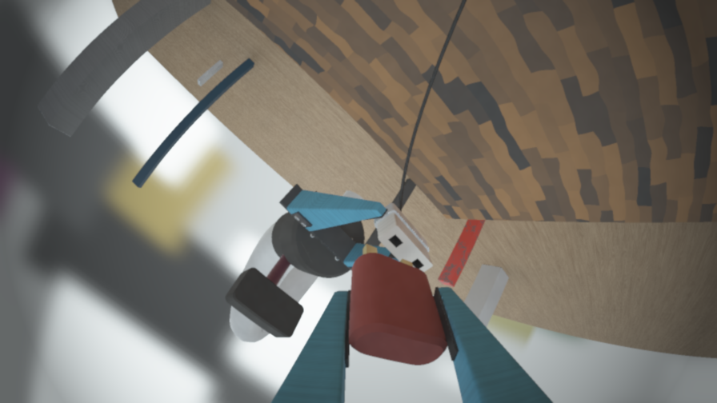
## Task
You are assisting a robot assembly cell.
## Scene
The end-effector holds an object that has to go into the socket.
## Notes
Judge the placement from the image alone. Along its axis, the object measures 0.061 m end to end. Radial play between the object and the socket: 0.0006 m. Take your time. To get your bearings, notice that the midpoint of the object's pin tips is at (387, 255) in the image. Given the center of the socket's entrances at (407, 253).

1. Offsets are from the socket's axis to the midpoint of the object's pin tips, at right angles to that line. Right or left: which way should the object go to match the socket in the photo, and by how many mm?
Right, 11 mm

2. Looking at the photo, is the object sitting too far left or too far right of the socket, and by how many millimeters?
Too far left, 11 mm

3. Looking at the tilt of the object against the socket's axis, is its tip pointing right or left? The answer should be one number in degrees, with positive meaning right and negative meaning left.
0

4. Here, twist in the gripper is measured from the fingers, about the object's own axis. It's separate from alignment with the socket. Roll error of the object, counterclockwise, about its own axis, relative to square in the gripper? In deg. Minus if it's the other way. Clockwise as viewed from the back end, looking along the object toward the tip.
-27

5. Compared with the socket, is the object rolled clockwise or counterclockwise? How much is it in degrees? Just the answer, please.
Counterclockwise, 23°

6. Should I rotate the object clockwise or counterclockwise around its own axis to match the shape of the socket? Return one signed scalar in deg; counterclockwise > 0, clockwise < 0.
-23

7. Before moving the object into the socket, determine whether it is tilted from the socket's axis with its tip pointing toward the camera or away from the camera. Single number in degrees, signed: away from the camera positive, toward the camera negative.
0

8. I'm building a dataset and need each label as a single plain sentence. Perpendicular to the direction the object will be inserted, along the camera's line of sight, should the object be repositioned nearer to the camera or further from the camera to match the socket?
It should be repositioned further from the camera.
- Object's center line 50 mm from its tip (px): (398, 328)
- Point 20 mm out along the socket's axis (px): (412, 275)
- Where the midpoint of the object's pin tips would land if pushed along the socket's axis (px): (386, 247)
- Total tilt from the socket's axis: 0°
